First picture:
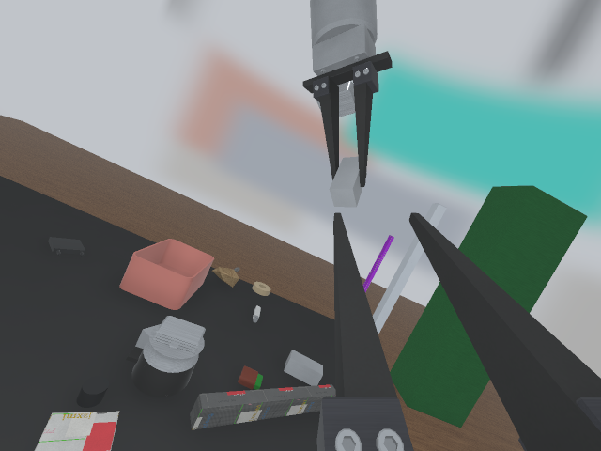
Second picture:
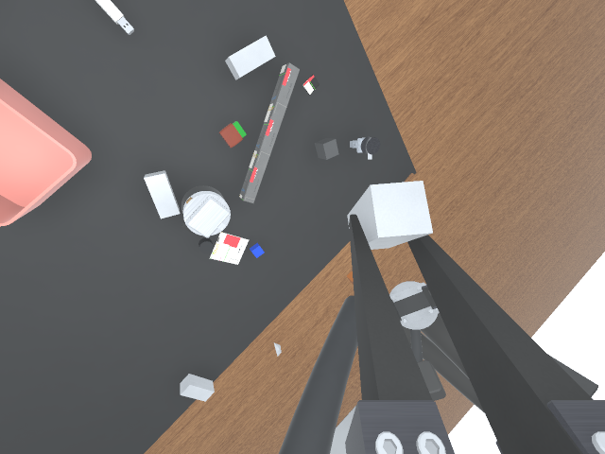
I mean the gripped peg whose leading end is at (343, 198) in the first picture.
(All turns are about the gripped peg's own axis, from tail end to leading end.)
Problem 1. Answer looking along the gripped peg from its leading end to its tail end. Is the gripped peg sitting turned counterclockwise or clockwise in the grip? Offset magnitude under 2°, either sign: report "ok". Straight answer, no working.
clockwise
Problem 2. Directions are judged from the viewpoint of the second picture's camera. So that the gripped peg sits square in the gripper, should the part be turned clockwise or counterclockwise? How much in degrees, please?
clockwise, 5°
